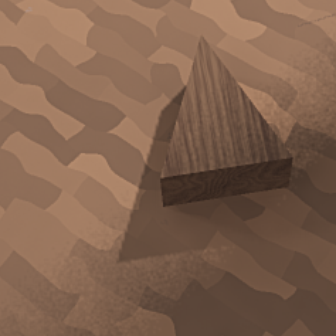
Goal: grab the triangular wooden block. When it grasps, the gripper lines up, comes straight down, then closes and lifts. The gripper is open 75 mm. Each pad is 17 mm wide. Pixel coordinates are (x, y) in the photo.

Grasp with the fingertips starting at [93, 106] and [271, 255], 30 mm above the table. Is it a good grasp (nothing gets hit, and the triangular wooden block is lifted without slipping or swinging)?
No.
